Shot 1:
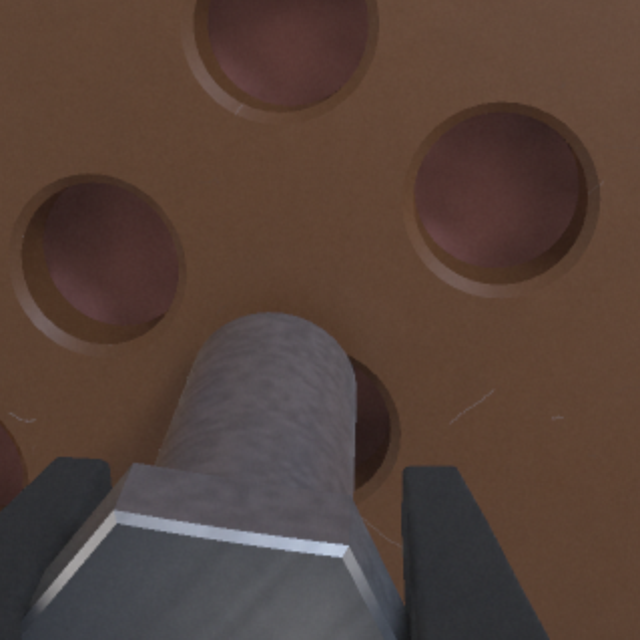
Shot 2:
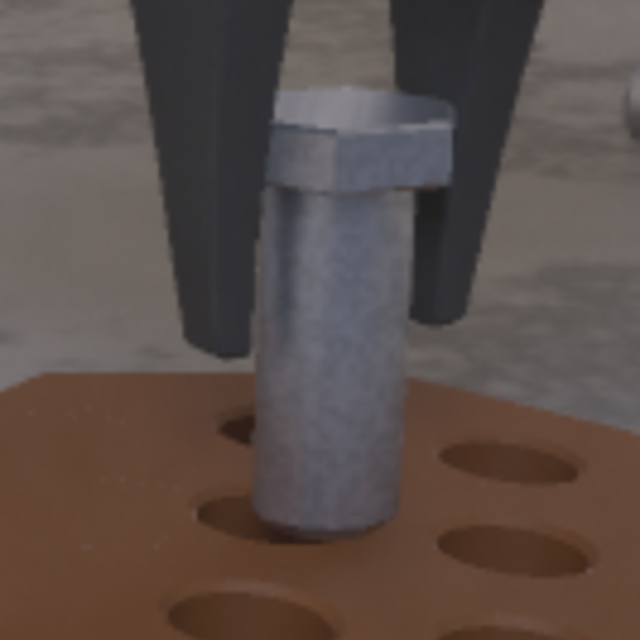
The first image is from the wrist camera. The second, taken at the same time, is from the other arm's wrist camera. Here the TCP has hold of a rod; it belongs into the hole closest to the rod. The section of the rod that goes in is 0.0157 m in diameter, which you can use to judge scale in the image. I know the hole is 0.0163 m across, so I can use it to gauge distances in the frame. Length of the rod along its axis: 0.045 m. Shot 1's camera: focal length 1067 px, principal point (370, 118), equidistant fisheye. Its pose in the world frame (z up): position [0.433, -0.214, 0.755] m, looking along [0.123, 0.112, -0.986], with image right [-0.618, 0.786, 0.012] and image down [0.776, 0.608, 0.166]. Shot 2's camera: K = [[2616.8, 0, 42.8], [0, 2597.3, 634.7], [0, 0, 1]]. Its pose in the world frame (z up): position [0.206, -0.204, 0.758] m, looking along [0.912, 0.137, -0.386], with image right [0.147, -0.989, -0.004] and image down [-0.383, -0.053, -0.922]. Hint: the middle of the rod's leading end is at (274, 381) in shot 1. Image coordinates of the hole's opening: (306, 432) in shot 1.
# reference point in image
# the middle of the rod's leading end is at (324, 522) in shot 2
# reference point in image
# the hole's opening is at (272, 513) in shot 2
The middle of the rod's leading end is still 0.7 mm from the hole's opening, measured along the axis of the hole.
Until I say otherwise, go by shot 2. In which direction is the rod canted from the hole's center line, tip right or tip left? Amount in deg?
Right, 5 degrees
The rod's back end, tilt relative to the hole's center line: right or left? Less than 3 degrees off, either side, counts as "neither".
Left
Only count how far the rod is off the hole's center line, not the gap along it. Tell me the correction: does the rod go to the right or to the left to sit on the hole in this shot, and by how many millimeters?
To the left, 5.7 millimeters
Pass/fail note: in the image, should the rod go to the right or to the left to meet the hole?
To the left
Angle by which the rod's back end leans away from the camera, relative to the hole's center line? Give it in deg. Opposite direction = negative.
1
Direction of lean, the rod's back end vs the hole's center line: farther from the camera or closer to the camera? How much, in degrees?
Farther, 1 degree
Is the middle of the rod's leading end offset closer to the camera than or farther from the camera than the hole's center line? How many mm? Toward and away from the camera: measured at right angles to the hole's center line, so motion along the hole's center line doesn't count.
Closer, 2.6 mm
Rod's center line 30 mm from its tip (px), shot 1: (239, 554)
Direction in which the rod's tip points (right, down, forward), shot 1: [0.00, -0.18, 0.98]
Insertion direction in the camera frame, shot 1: [0.06, -0.11, 0.99]
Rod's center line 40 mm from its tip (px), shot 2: (339, 152)
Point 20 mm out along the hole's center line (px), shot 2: (294, 337)
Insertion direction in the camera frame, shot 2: [-0.08, 0.91, 0.40]
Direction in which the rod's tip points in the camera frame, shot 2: [0.00, 0.93, 0.37]
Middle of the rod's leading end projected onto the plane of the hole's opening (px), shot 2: (323, 528)
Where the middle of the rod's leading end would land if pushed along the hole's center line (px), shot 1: (275, 378)
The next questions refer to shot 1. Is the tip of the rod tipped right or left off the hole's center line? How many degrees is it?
Left, 4 degrees
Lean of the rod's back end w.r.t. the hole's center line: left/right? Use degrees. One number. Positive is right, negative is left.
4
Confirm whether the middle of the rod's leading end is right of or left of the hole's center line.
Left
